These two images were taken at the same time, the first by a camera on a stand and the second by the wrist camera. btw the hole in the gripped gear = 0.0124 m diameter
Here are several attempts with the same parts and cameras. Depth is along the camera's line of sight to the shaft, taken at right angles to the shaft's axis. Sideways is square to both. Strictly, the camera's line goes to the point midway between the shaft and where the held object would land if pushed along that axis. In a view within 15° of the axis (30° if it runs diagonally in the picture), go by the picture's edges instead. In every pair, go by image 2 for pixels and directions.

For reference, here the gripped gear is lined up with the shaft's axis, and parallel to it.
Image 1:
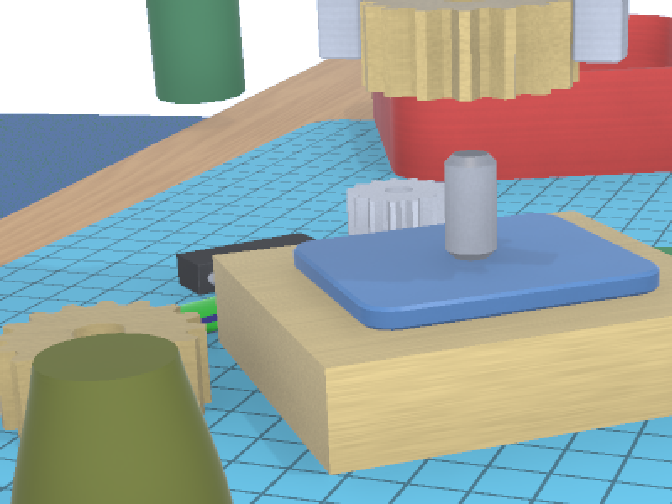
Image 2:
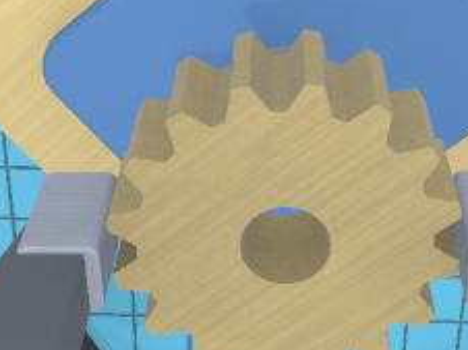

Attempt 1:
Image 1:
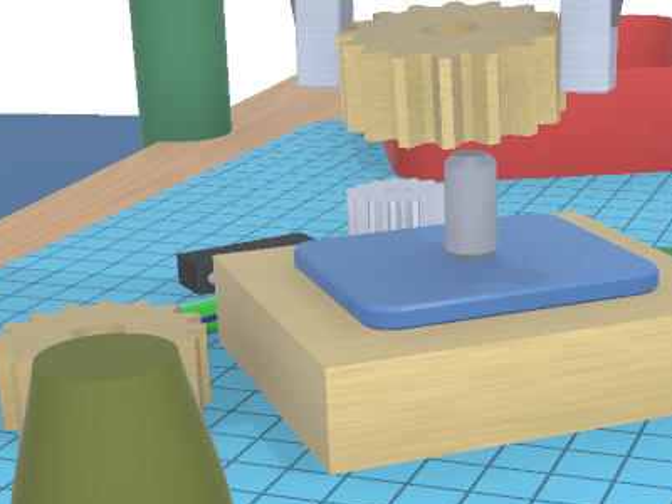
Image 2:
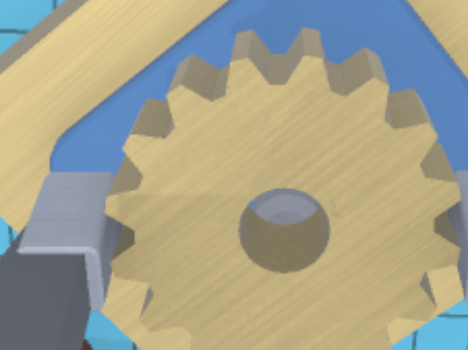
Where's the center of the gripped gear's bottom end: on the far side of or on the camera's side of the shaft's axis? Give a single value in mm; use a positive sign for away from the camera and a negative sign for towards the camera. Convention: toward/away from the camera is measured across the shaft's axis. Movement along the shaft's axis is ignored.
-14.4
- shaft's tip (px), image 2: [287, 232]

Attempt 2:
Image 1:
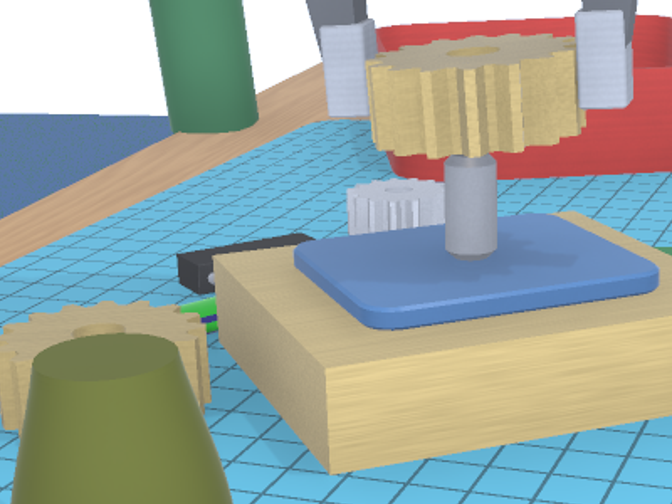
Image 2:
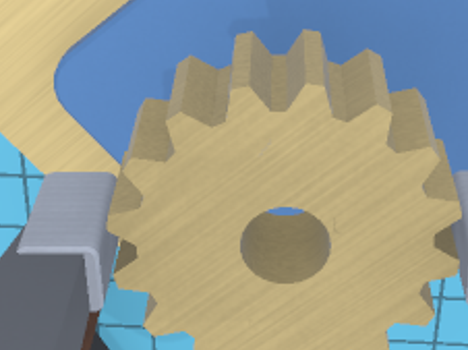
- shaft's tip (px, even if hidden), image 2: [299, 165]

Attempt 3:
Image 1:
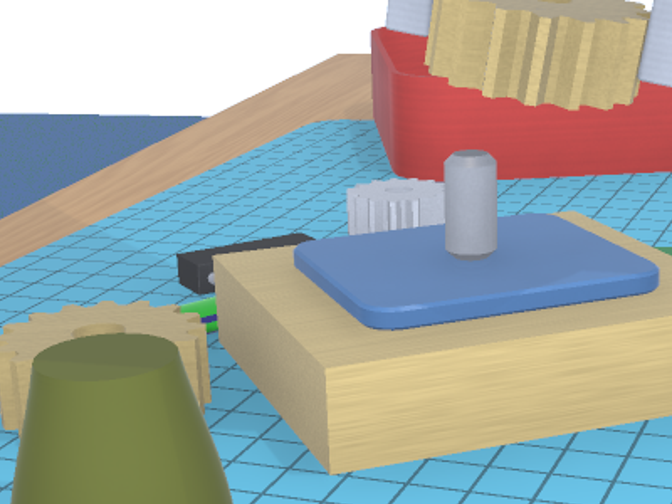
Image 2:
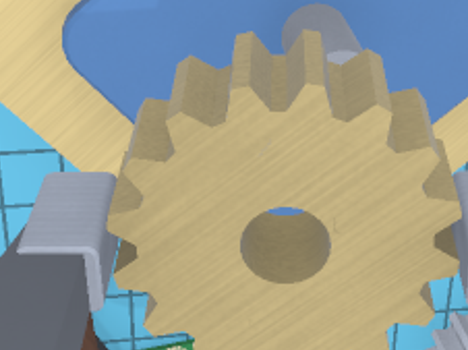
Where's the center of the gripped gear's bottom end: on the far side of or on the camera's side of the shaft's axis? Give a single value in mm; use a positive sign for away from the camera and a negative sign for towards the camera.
1.2
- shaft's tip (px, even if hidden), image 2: [343, 90]

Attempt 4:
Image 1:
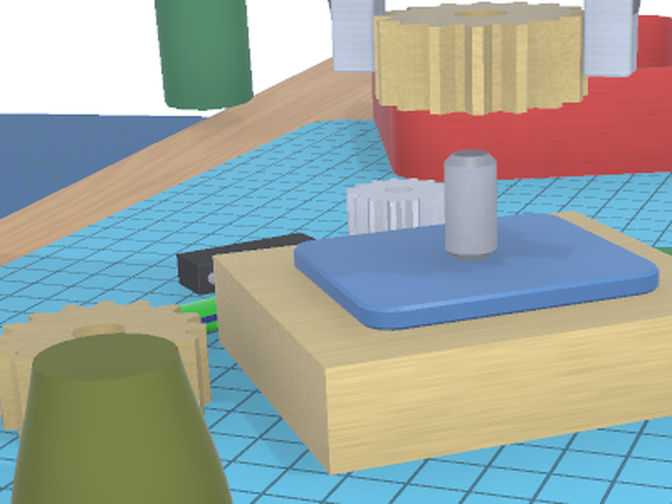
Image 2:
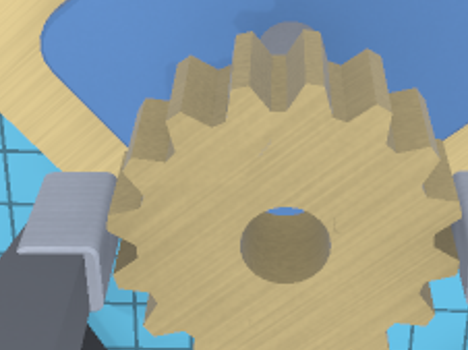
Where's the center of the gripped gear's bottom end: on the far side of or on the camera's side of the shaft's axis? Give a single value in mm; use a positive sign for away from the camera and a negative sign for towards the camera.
6.0
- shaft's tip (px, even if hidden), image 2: [291, 109]

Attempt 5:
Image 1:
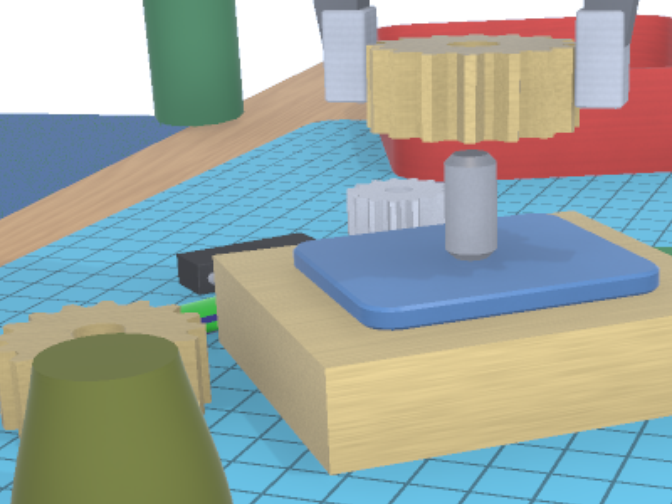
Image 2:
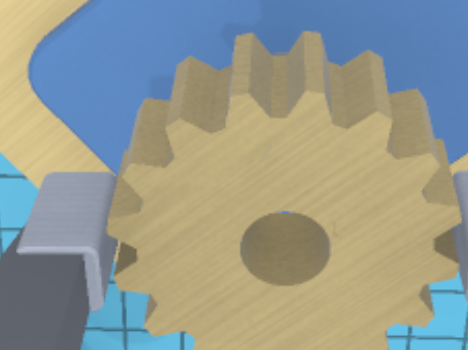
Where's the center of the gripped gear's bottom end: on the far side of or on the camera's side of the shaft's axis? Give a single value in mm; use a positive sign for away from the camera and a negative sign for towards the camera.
2.9
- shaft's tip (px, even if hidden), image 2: [284, 144]
